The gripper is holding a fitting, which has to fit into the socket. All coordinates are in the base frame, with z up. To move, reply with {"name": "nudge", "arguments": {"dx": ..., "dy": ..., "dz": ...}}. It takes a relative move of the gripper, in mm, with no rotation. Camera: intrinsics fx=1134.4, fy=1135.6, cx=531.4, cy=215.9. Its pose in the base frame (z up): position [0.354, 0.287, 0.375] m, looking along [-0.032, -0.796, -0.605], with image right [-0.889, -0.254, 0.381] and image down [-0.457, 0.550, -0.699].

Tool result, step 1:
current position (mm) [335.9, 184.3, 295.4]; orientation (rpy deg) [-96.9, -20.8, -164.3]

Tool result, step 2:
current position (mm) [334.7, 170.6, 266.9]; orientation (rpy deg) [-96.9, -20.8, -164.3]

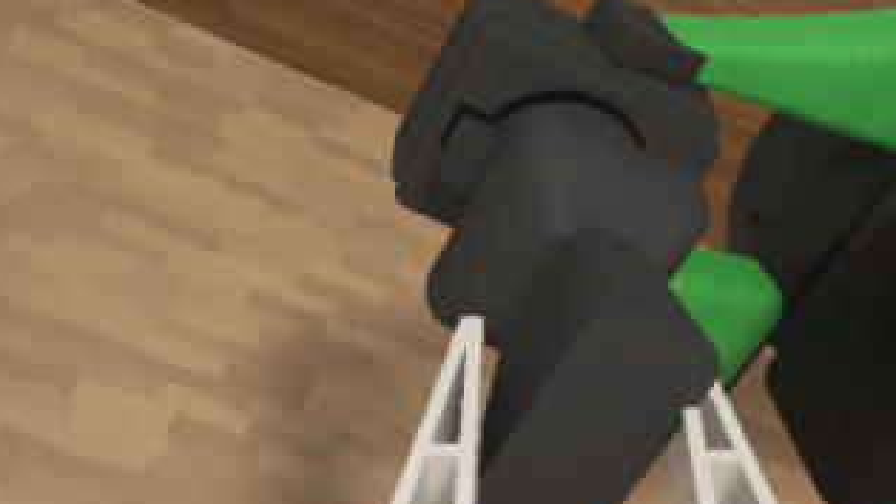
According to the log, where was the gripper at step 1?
[335.9, 184.3, 295.4]
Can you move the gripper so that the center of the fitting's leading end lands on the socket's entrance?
{"name": "nudge", "arguments": {"dx": 0.4, "dy": -1.5, "dz": -0.1}}
